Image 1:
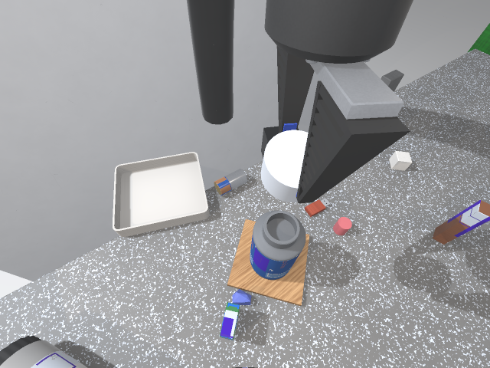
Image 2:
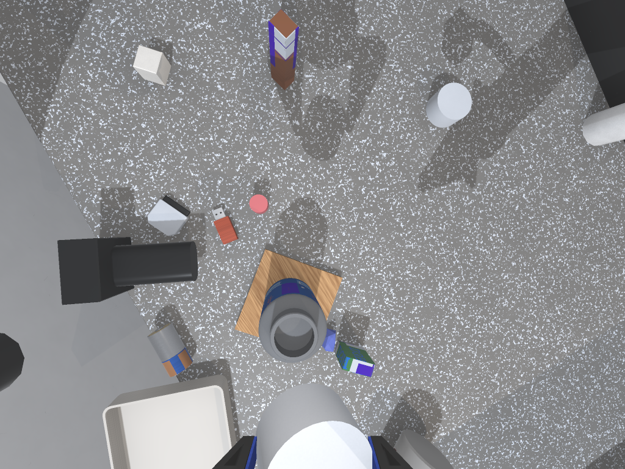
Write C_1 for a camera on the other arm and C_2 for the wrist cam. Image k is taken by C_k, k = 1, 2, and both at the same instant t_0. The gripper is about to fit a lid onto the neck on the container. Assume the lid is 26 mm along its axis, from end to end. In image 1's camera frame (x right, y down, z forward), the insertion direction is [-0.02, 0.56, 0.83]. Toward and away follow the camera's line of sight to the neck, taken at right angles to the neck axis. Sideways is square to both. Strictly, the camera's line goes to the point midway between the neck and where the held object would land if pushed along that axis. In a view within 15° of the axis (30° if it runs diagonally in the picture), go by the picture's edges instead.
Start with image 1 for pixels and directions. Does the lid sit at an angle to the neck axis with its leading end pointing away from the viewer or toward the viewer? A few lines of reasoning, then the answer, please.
Leading end at (290, 175)
20 mm back along its center line: (295, 161)
If it were straight, that would be at (295, 157)
The difference has a component of 3.6 px toward the viewer
At about 1.12 px/mm, that's 3.6 / 1.12 = 3.2 mm
Its back end leans asin(3.2 / 20) = 9° that way, so its leading end points away from the viewer
Answer: away
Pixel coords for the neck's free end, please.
(281, 226)
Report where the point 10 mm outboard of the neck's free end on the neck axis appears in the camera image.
(283, 222)
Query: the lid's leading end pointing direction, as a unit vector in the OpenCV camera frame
[-0.03, 0.41, 0.91]
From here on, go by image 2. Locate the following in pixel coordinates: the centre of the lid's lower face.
(303, 430)
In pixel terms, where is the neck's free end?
(294, 337)
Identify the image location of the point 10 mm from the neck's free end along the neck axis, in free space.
(295, 342)
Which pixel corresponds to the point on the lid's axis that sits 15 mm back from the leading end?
(312, 456)
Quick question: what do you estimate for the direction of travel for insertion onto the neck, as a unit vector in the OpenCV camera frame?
[-0.12, -0.01, 0.99]
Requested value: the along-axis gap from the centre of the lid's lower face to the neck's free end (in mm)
91.3 mm
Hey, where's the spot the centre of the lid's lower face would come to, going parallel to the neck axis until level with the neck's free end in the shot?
(293, 346)
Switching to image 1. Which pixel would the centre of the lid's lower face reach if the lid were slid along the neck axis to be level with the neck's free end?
(274, 226)
